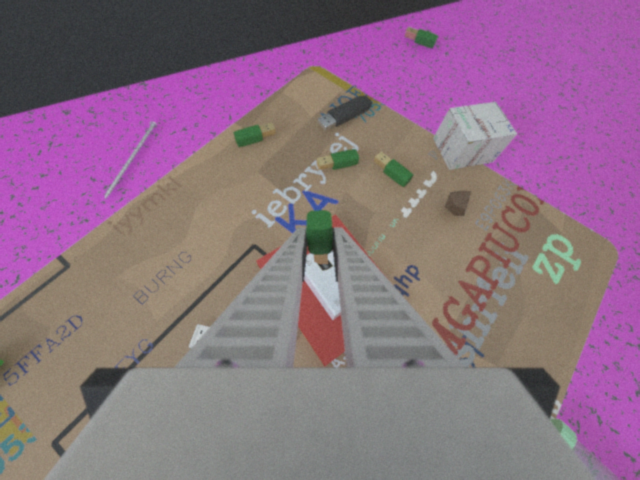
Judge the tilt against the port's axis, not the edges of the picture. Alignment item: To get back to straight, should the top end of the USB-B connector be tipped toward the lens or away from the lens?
The top end should be tipped 6.6° toward the lens.
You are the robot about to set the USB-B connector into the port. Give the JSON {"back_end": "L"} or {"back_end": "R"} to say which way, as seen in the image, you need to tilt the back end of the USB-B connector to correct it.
{"back_end": "R"}
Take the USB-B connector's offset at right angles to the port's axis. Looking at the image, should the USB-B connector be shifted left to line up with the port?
No
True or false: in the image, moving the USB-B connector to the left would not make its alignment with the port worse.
False
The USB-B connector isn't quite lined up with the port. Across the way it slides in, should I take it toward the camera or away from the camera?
away
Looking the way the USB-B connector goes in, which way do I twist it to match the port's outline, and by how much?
Counterclockwise, 35.3°
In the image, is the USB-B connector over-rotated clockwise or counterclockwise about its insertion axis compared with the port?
clockwise
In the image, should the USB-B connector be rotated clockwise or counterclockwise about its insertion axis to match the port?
counterclockwise
